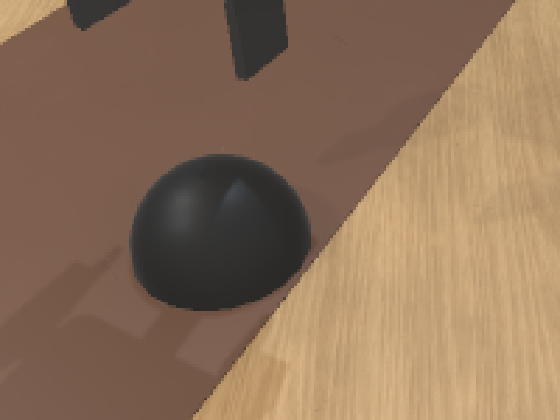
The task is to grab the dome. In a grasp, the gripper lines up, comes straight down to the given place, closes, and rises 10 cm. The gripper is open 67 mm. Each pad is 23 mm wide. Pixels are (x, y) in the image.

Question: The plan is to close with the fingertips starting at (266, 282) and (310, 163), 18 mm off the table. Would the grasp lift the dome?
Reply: No.
